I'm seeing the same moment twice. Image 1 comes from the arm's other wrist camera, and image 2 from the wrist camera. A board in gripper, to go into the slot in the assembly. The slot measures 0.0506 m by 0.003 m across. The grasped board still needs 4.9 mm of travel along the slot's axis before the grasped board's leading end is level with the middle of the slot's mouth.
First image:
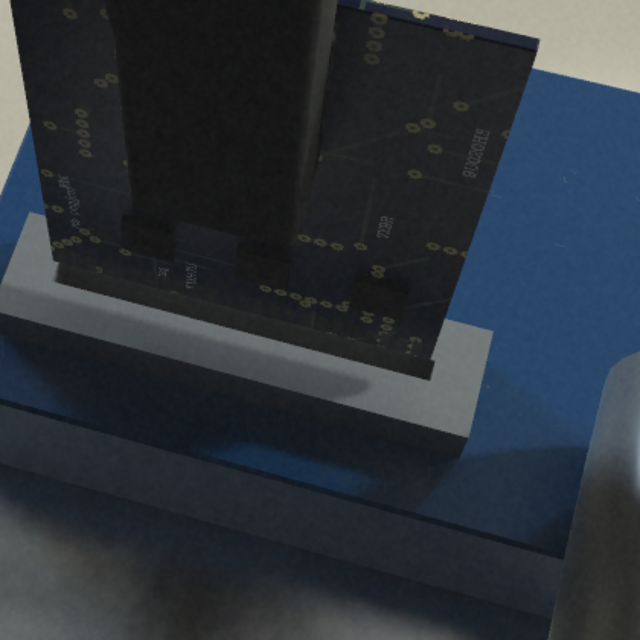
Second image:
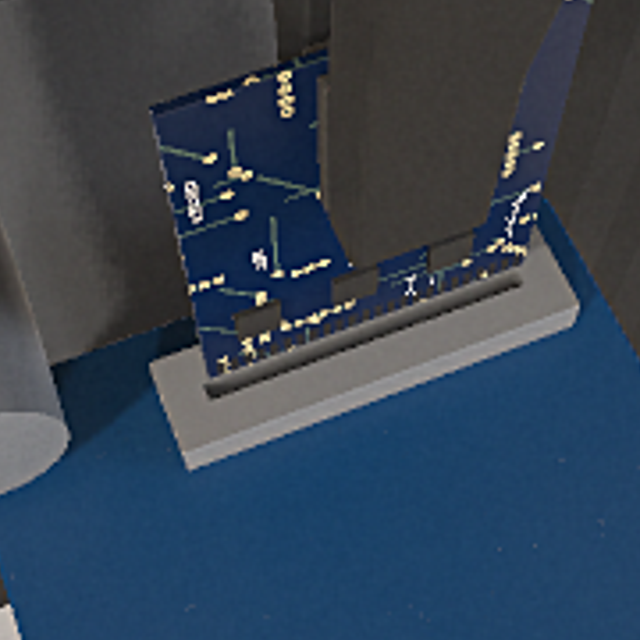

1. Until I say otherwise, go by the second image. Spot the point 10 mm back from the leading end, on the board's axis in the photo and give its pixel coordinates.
(368, 283)
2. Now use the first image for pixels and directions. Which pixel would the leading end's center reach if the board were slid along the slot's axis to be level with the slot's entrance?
(238, 322)
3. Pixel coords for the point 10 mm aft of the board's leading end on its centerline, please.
(242, 266)
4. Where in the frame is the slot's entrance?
(240, 320)
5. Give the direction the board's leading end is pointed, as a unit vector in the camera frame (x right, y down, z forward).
[0.01, 0.43, 0.90]
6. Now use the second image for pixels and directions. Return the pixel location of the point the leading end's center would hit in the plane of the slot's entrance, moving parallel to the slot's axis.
(366, 331)
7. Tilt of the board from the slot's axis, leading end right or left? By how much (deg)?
0°
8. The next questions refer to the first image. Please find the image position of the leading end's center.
(240, 304)
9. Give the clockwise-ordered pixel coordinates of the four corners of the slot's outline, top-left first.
(58, 262), (435, 360), (430, 381), (51, 281)
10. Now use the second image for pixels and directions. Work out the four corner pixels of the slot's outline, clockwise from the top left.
(202, 384), (516, 269), (524, 284), (209, 401)
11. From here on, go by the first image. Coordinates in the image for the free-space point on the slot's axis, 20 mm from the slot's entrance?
(246, 243)
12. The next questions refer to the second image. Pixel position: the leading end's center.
(367, 316)
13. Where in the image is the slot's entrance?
(366, 333)
